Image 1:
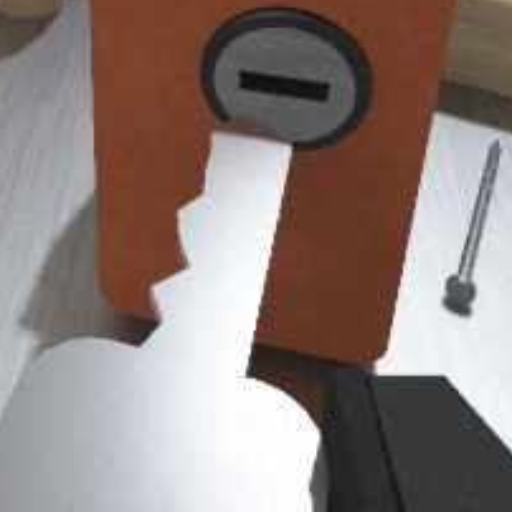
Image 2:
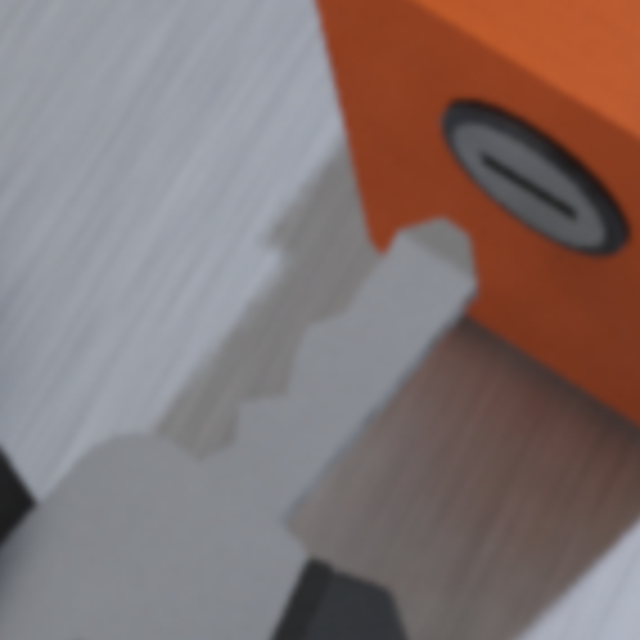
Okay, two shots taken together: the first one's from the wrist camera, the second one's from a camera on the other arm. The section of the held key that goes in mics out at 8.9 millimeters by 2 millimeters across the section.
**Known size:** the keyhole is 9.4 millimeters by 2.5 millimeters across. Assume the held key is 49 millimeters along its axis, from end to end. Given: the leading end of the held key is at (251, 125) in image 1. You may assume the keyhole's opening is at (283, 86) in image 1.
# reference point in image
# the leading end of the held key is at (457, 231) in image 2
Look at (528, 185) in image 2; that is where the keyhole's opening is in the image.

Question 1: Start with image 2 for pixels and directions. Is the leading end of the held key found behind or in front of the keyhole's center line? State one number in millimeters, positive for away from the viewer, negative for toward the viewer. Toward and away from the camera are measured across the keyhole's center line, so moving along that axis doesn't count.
1.4
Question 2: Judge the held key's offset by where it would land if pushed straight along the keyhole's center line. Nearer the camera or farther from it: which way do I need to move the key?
Nearer the camera.
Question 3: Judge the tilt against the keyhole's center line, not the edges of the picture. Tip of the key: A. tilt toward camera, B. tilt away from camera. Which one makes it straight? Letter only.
B
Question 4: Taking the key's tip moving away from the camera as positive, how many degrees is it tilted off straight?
-3.7°
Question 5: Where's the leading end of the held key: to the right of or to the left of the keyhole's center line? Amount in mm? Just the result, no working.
left, 2.2 mm
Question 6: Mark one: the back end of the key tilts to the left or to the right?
left
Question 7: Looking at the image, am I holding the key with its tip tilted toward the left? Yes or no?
No
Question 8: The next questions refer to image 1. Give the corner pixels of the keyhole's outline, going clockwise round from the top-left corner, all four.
(239, 70), (329, 83), (327, 102), (238, 88)
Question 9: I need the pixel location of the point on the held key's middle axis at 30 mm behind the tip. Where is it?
(173, 408)
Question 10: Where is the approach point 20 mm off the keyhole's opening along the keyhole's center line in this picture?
(260, 226)
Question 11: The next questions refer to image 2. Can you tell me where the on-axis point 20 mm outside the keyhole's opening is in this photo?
(378, 375)
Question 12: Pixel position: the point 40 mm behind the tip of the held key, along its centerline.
(123, 623)
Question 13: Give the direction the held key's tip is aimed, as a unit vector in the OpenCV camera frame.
[0.60, -0.72, 0.33]
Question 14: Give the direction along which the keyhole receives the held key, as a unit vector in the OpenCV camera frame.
[0.56, -0.73, 0.39]
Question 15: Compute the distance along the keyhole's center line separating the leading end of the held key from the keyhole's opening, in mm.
6.3 mm
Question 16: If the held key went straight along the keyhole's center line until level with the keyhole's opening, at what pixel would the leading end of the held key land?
(503, 173)
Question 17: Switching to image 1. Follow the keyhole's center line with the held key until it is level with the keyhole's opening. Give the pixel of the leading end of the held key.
(259, 87)
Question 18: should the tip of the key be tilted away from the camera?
yes
